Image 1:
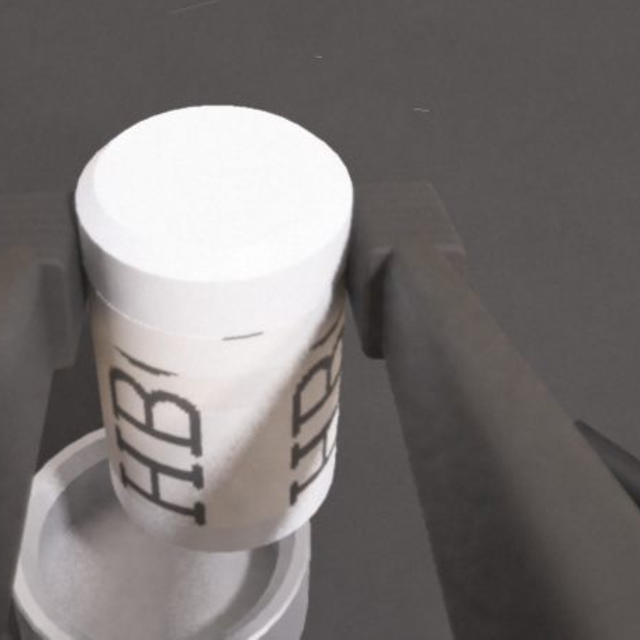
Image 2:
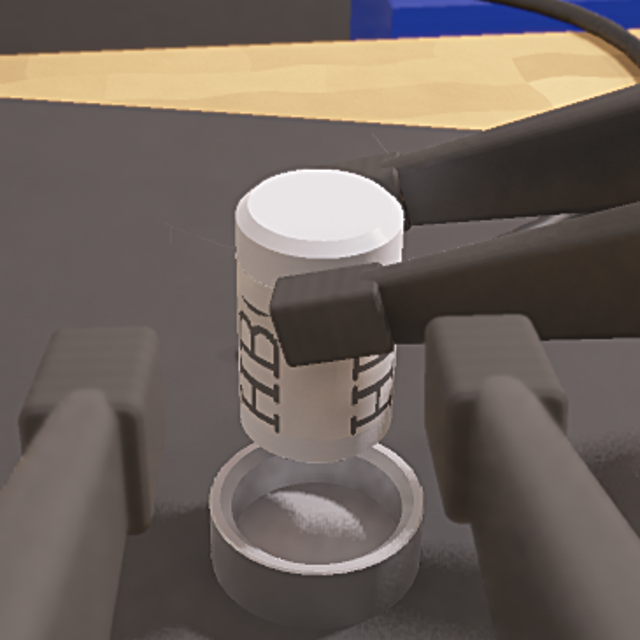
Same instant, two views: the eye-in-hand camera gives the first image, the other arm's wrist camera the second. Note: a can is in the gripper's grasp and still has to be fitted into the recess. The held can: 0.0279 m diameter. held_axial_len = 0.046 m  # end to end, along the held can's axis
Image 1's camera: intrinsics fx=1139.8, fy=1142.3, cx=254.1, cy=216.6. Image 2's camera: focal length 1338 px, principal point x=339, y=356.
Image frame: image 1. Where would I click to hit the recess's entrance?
x=158, y=530
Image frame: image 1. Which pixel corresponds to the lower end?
x=222, y=467
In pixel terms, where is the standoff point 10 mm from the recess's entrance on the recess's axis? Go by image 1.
x=154, y=482
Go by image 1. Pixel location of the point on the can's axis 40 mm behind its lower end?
x=215, y=221
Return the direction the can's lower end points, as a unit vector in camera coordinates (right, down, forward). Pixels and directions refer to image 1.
[0.00, 0.77, 0.63]
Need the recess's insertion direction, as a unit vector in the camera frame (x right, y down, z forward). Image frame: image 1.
[0.00, 0.77, 0.63]
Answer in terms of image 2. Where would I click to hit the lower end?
x=315, y=421
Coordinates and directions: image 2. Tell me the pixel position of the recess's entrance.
x=317, y=496
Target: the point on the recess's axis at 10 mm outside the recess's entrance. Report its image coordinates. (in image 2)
x=317, y=454
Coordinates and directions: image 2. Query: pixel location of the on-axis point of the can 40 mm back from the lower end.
x=319, y=236
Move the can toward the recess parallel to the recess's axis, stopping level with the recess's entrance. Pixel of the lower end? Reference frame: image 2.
x=315, y=465
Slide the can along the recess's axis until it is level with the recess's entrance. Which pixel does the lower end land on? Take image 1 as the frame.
x=224, y=518
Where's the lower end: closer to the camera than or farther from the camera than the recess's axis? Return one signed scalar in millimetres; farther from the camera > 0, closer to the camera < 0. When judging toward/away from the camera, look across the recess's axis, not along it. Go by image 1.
1.1
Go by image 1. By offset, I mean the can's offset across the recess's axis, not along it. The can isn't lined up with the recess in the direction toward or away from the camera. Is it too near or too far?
Too far
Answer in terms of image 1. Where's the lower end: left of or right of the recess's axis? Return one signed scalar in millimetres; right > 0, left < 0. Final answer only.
8.7
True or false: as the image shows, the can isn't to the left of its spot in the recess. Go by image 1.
True
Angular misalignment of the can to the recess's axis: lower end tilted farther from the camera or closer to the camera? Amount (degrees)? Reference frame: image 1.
0°
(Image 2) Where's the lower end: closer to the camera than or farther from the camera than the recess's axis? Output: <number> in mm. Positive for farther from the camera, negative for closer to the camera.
8.8
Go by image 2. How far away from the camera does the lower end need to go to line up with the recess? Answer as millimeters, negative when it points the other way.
-8.8
